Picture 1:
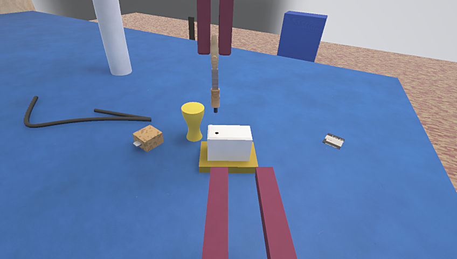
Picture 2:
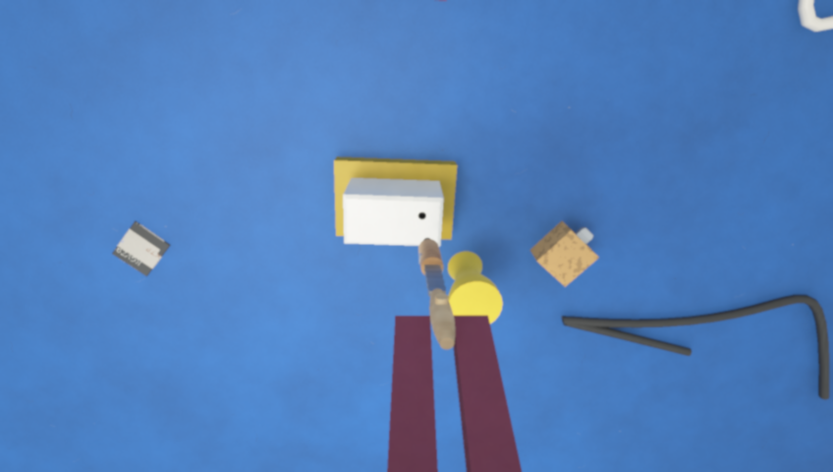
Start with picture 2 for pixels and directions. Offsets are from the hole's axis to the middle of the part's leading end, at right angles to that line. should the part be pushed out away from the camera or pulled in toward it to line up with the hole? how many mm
pulled in toward the camera, 3 mm
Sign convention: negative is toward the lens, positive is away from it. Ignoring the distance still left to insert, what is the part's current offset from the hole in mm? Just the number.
3
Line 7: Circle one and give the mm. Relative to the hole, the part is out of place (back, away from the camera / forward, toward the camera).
Back, away from the camera, 3 mm
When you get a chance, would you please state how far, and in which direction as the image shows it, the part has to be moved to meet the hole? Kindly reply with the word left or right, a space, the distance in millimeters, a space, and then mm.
left 1 mm
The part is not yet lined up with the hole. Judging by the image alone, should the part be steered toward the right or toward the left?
Toward the left
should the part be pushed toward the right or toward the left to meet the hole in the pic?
toward the left
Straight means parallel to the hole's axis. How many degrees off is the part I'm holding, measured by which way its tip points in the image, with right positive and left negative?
-2.0°
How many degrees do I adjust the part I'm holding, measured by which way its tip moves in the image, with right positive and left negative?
2.0°
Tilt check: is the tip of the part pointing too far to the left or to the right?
left
